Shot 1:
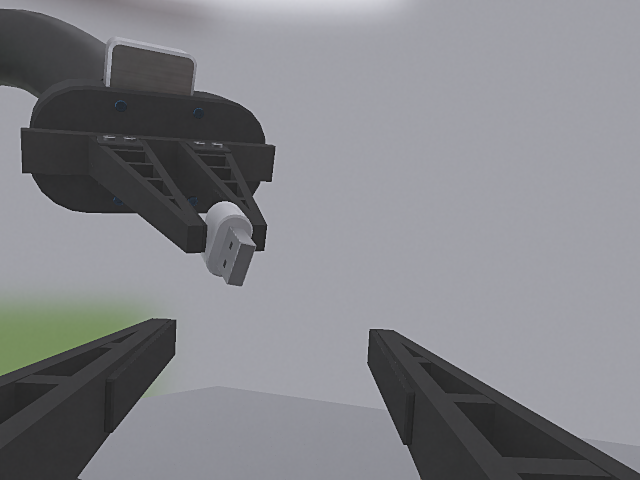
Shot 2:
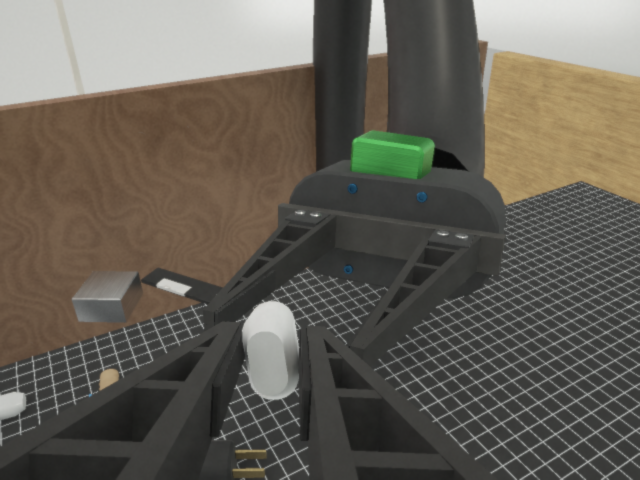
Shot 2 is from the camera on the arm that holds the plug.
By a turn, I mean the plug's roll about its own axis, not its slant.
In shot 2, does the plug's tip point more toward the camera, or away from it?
Away
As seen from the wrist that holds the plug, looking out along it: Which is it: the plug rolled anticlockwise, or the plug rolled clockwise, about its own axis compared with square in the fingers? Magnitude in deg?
12.5° anticlockwise
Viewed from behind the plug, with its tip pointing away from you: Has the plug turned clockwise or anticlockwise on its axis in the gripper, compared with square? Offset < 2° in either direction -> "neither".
Anticlockwise
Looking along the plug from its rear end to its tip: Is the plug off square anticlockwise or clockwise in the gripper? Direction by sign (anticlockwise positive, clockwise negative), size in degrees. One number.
12.5
